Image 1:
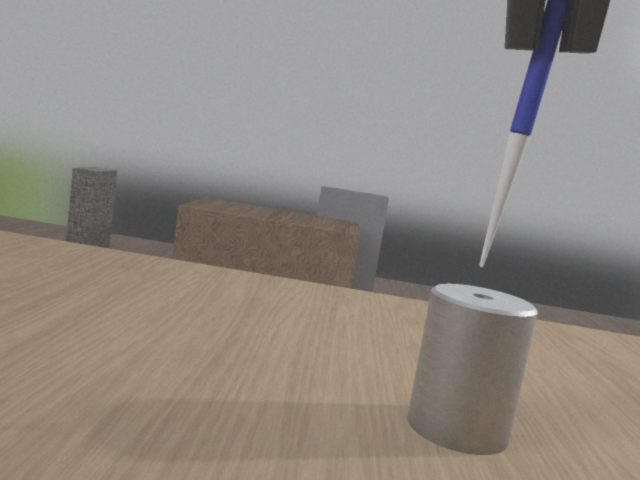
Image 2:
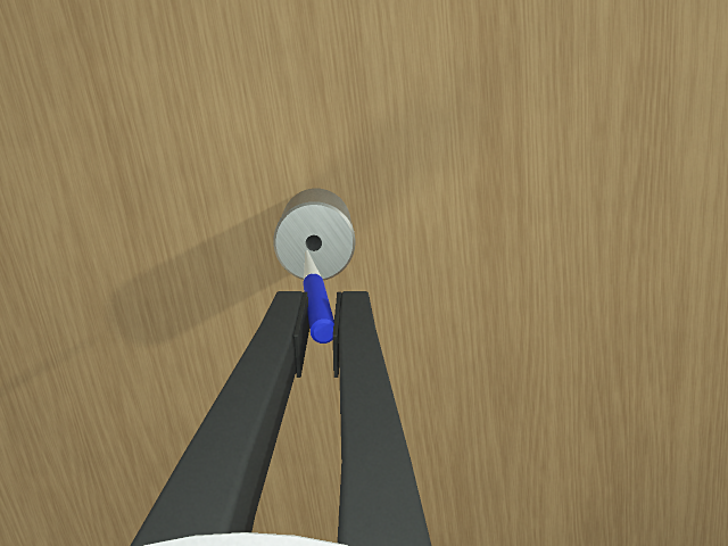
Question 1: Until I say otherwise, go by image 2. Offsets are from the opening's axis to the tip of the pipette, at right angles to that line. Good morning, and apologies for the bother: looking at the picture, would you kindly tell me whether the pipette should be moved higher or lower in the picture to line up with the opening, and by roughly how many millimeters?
Higher, by 1.6 mm
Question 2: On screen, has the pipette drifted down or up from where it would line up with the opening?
Down
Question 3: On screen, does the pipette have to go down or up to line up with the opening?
Up
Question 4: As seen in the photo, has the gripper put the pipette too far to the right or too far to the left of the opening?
It has put it too far to the left.
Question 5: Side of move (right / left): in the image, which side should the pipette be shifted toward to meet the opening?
Right
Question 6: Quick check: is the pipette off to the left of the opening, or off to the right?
It's off to the left.
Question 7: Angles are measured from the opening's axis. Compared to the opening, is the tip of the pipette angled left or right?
Left.
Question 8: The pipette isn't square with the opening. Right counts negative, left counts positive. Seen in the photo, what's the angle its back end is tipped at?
-5°
